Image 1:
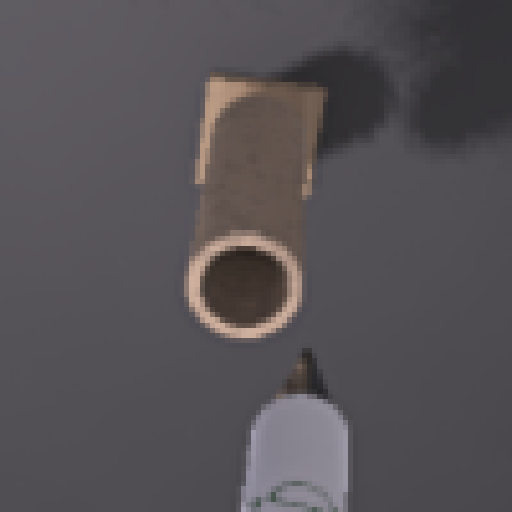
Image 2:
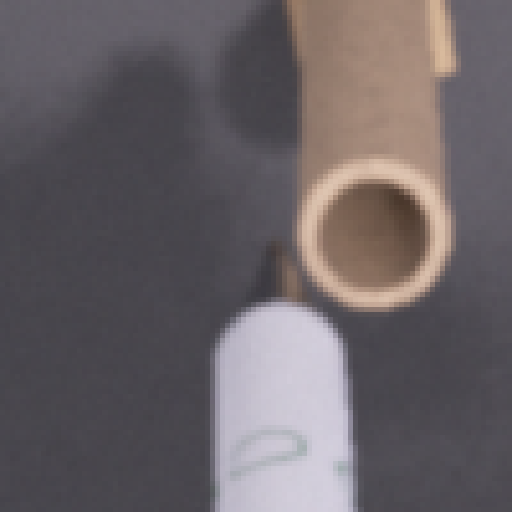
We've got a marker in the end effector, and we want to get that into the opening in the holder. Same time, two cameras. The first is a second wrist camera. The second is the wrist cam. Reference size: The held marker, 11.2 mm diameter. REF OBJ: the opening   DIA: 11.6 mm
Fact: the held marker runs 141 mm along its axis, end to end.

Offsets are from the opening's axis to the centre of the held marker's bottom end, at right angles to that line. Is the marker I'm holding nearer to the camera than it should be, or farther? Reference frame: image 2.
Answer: It's nearer than it should be.

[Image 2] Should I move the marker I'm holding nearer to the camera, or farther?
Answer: I should move it farther.

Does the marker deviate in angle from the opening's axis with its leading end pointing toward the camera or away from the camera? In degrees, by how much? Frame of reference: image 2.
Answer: 0°

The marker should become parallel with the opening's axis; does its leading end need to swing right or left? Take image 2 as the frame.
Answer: right

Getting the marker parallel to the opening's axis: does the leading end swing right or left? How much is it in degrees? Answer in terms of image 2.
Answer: right, 2°

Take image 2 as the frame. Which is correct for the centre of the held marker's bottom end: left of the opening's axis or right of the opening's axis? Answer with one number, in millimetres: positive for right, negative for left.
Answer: -9.6

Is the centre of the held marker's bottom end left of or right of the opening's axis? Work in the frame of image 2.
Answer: left
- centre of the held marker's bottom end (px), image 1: (307, 352)
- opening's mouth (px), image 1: (244, 286)
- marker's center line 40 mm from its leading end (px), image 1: (295, 494)
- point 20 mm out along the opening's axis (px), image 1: (238, 348)
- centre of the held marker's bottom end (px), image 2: (276, 242)
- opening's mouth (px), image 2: (374, 236)
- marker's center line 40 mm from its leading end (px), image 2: (283, 443)
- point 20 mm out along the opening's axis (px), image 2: (377, 326)
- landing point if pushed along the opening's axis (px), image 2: (277, 207)
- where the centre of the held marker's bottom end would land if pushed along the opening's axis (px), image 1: (308, 327)

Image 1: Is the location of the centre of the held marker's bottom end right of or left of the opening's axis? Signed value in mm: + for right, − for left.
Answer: 8.4

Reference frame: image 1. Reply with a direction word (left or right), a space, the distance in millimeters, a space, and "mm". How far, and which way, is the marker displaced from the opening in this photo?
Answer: right 8.4 mm
